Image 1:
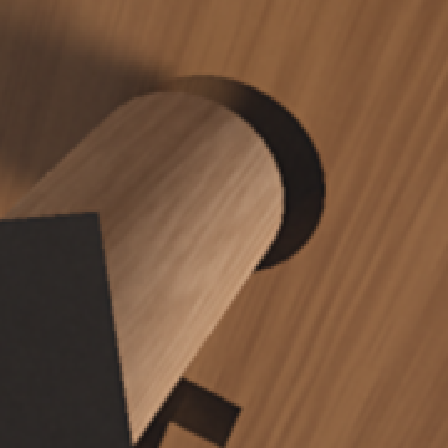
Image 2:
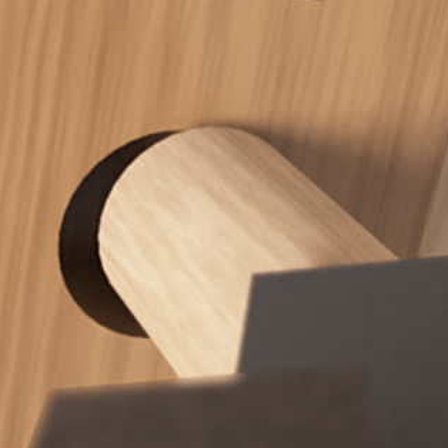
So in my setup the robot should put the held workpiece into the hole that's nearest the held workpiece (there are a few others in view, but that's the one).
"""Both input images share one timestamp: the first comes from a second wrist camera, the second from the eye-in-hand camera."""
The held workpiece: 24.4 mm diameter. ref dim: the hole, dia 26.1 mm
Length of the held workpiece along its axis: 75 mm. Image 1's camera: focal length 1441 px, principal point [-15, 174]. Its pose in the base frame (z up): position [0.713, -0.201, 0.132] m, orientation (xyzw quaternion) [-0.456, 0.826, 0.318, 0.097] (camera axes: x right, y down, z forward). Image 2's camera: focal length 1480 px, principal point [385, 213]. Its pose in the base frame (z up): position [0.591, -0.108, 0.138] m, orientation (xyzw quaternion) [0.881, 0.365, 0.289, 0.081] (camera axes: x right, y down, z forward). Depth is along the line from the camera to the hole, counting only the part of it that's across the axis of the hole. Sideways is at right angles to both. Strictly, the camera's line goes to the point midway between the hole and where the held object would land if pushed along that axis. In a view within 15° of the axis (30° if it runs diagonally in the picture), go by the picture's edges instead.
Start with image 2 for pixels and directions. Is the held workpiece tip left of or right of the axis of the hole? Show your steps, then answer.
Tip at [201, 225], hole at [168, 236]
Gap along the axis ≈ 1.9 mm
Pushed straight in, it lands at [196, 220]
Its miss has a component of 28.8 px right
Scale that way ≈ 8.34 px/mm
Offset = 28.8 / 8.34 = 3.5 mm
Answer: Right
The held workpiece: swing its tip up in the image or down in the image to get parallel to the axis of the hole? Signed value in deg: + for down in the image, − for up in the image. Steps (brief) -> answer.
Tip at [201, 225]
10 mm back along its center line: [234, 261]
If it were straight, that would be at [233, 258]
The difference has a component of 3.1 px down in the image
At about 8.23 px/mm, that's 3.1 / 8.23 = 0.4 mm
Its rear end leans asin(0.4 / 10) = 2° that way, so its tip points up in the image
Answer: 2
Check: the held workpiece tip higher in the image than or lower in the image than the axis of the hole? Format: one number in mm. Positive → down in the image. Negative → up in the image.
-1.4
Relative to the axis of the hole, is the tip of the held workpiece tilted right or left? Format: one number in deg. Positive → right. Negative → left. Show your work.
Tip at [201, 225]
10 mm back along its center line: [234, 261]
If it were straight, that would be at [233, 258]
The difference has a component of 0.7 px right
At about 8.7 px/mm, that's 0.7 / 8.7 = 0.1 mm
Its rear end leans asin(0.1 / 10) = 1° that way, so its tip points left
Answer: -1
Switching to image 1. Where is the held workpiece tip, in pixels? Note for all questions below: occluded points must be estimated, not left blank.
[182, 187]
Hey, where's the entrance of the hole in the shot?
[216, 177]
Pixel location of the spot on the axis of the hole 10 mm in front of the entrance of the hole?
[187, 216]
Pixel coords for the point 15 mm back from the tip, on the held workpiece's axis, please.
[134, 243]
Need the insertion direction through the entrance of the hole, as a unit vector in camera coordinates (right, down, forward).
[0.45, -0.44, 0.78]
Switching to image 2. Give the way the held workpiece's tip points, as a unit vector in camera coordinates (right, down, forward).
[-0.46, -0.39, 0.80]
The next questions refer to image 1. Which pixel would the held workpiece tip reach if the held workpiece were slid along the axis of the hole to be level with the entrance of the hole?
[187, 180]
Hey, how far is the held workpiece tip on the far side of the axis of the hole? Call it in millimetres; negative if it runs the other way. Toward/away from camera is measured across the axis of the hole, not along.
2.8
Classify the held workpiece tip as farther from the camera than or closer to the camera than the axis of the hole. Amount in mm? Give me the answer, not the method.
2.8 mm farther
